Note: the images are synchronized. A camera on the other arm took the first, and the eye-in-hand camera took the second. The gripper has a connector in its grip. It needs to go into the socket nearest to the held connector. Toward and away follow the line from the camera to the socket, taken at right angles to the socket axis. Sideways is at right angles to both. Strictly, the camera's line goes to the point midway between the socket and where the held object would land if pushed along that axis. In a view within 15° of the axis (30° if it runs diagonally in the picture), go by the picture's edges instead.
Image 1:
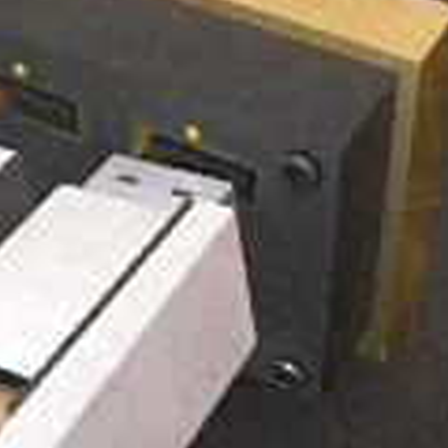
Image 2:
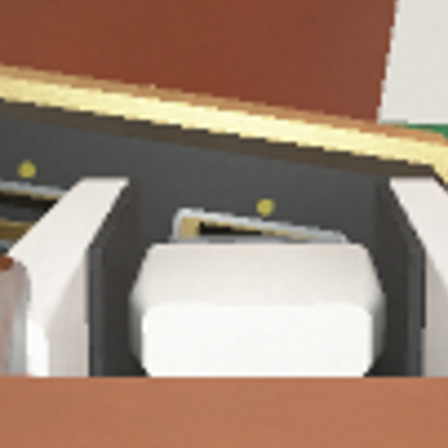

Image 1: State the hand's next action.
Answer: Roll the connector 9° clockwise, as seen from its back end. Then guide it straight in.

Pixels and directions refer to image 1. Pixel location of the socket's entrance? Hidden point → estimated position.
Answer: (194, 164)

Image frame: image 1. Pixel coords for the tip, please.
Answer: (175, 185)

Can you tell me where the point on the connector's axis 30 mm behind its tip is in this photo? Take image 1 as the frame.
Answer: (54, 322)

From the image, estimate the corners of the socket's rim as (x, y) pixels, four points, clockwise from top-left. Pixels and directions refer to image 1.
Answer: (133, 124), (257, 170), (256, 206), (136, 159)

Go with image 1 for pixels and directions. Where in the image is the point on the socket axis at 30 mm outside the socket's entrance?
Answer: (77, 297)

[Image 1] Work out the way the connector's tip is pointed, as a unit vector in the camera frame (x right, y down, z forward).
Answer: [0.53, -0.59, 0.61]

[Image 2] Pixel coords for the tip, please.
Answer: (257, 261)

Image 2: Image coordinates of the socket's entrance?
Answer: (257, 253)

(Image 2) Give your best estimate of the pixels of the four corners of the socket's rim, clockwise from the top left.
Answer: (182, 215), (341, 240), (332, 291), (174, 266)

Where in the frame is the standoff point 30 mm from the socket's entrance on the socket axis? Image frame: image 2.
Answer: (257, 312)

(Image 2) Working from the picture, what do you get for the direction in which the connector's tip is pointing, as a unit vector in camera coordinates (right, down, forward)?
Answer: [0.00, -0.21, 0.98]

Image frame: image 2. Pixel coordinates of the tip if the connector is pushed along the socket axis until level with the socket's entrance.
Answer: (257, 252)

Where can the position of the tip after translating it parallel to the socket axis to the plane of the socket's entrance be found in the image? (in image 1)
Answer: (194, 164)
